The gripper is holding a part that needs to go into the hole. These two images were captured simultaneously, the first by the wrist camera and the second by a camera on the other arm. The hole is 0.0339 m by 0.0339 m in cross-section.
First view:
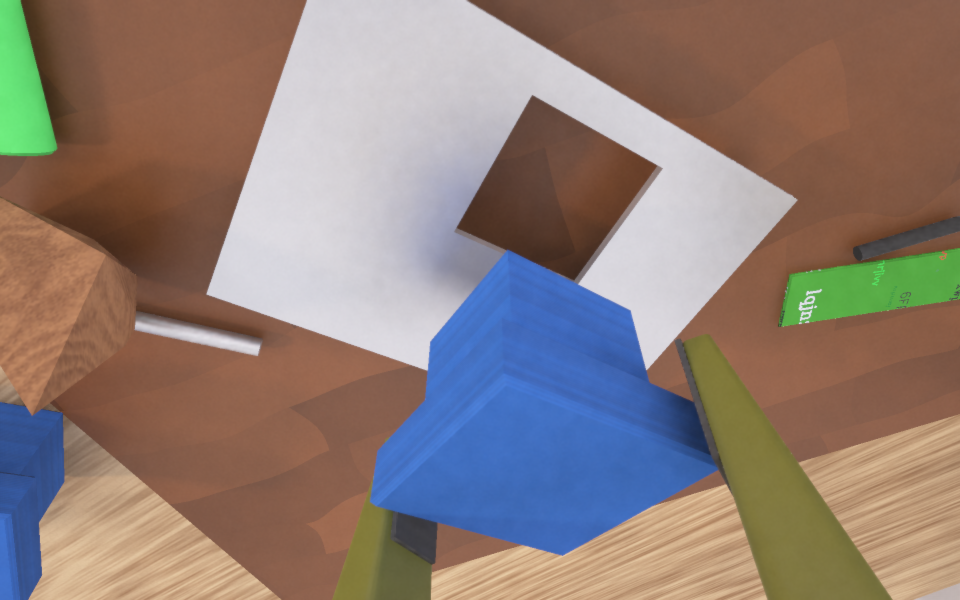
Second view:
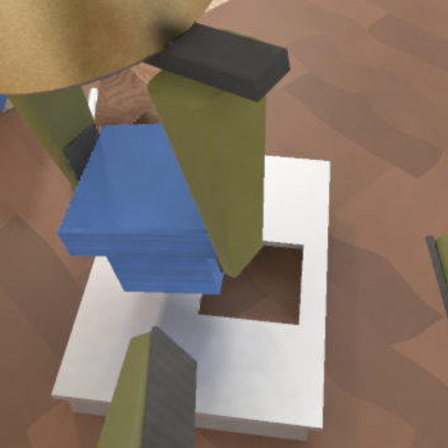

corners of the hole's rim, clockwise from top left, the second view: (211, 235), (303, 244), (299, 325), (197, 314)
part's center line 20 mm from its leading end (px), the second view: (167, 215)
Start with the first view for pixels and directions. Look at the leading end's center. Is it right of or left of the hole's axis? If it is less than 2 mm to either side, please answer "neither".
left
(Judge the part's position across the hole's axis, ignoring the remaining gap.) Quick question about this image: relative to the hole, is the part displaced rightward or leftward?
It's displaced leftward.
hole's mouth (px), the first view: (556, 200)
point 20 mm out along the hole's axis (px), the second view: (254, 242)
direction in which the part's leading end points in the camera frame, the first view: [0.00, -0.70, 0.71]
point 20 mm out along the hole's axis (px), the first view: (577, 244)
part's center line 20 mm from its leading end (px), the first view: (532, 396)
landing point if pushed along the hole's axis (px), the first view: (518, 287)
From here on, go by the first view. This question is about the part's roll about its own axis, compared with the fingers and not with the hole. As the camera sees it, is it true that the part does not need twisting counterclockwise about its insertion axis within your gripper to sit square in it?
Yes
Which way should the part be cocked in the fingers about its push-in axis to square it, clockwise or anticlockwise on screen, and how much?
clockwise, 29°
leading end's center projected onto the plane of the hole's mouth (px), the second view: (184, 280)
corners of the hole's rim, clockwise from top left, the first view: (532, 94), (663, 168), (576, 286), (453, 231)
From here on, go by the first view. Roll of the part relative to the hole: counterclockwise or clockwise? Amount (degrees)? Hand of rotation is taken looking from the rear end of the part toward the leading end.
3° clockwise
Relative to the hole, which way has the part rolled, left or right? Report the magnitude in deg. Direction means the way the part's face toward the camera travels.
3° right
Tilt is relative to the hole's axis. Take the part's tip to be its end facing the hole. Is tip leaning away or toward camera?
toward
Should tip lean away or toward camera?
away
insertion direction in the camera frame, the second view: [0.00, 0.69, 0.72]
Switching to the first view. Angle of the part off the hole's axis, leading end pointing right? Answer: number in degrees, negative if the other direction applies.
+8
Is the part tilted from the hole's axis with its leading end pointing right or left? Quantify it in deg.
8° right
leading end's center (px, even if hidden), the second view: (182, 255)
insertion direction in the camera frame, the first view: [-0.09, -0.56, 0.82]
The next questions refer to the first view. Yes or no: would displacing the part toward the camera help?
Yes
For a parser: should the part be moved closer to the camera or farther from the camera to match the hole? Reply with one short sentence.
It should be moved closer to the camera.
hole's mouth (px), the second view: (252, 277)
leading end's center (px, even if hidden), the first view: (527, 322)
